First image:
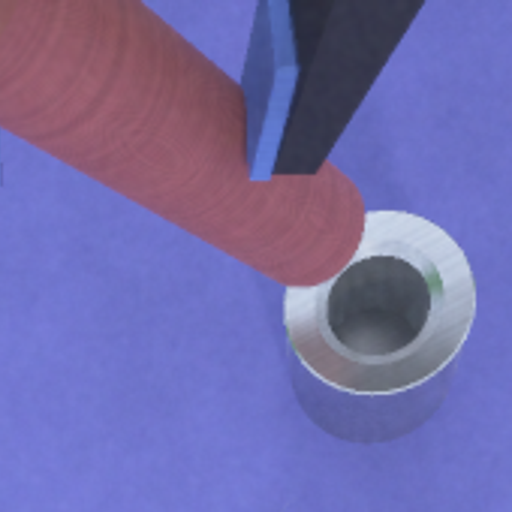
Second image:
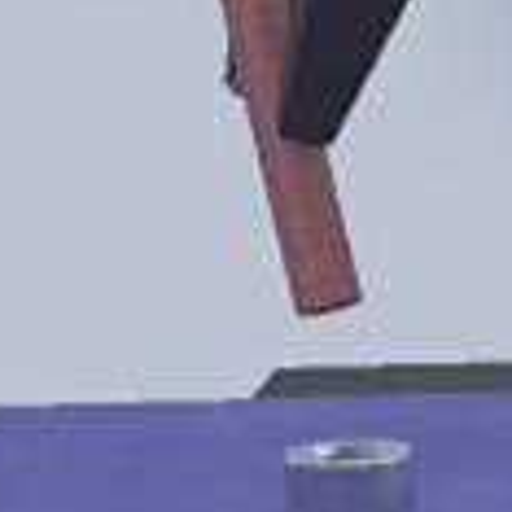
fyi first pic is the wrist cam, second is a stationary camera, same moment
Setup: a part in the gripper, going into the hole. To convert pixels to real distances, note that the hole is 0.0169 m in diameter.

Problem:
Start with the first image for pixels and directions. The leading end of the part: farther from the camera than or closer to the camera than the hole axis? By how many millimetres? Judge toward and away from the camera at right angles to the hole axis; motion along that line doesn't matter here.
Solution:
0 mm
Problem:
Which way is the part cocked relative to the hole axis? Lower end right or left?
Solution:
Right
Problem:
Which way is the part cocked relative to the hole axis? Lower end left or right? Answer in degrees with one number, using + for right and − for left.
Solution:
19
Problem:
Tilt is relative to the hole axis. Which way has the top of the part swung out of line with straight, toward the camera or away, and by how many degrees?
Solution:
Toward the camera, 6°
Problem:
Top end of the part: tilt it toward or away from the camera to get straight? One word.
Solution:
away
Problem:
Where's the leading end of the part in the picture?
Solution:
(308, 227)
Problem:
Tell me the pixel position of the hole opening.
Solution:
(378, 301)
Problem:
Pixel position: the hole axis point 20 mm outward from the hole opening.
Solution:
(383, 257)
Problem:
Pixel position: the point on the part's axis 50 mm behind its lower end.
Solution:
(151, 118)
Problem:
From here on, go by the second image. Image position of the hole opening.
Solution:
(348, 451)
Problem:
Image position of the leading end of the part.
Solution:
(330, 308)
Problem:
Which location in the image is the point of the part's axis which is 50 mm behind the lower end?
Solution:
(281, 108)
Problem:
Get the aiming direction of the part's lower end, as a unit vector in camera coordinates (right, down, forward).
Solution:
[0.24, 0.96, -0.14]
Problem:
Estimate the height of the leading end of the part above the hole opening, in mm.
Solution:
33 mm
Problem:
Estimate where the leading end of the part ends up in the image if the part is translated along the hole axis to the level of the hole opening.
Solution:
(336, 443)
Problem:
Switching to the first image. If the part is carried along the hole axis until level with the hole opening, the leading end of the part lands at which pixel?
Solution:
(311, 303)
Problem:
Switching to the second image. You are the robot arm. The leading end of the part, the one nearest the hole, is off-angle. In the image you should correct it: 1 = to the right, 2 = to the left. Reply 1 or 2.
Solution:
2
